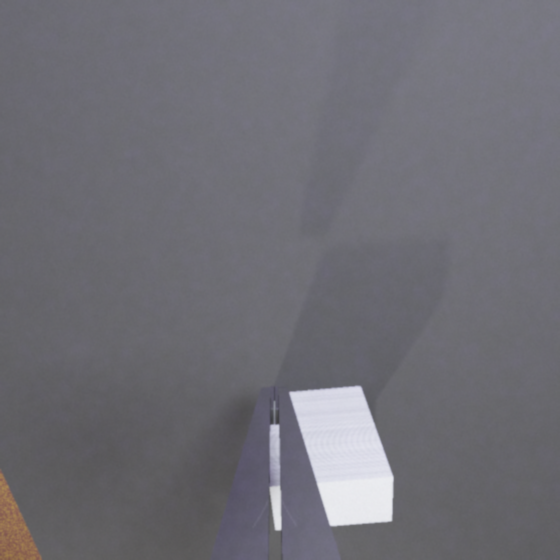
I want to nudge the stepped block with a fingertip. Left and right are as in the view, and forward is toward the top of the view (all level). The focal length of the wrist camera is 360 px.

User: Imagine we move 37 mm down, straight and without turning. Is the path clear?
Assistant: Yes

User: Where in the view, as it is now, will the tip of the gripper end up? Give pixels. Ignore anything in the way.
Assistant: [274, 351]

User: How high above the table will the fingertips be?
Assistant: 9 mm

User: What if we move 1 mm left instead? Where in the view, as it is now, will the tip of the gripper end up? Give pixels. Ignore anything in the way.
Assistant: [271, 393]

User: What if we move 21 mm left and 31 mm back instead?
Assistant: [232, 444]

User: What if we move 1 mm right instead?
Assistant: [276, 393]

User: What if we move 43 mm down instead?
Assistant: [274, 345]

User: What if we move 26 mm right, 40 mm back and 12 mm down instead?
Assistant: [322, 440]

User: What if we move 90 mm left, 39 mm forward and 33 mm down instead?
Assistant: [98, 291]
